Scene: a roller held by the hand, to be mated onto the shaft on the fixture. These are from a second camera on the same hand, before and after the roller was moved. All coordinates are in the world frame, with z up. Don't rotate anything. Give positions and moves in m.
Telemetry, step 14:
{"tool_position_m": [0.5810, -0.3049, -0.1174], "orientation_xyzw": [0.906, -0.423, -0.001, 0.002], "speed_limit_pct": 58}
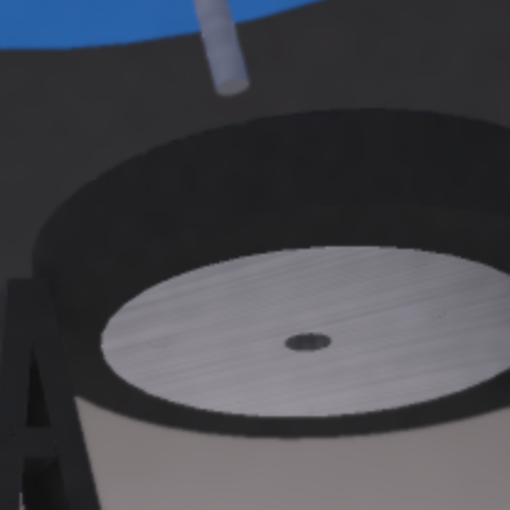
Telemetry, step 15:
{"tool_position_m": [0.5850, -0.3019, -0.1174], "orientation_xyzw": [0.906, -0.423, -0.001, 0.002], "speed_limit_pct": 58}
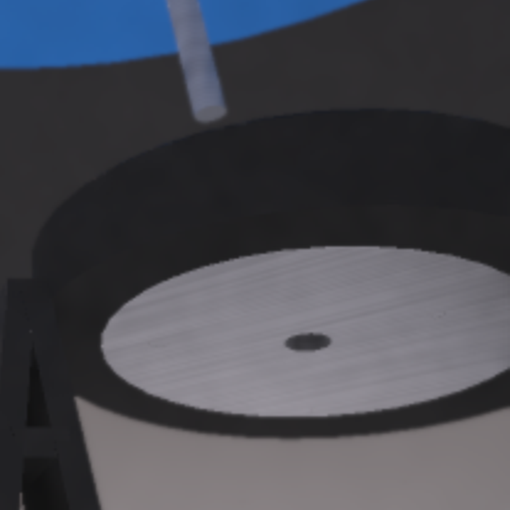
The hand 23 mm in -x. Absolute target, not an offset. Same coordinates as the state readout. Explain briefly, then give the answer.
Now at [0.5850, -0.3019, -0.1174]
Move by [-0.0230, 0.0000, 0.0000]
x: 0.5850 - 0.0230 = 0.5620
y: -0.3019 + 0.0000 = -0.3019
z: -0.1174 + 0.0000 = -0.1174
Answer: [0.5620, -0.3019, -0.1174]
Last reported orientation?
[0.906, -0.423, -0.001, 0.002]
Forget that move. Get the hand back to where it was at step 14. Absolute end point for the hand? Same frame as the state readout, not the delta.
[0.5810, -0.3049, -0.1174]
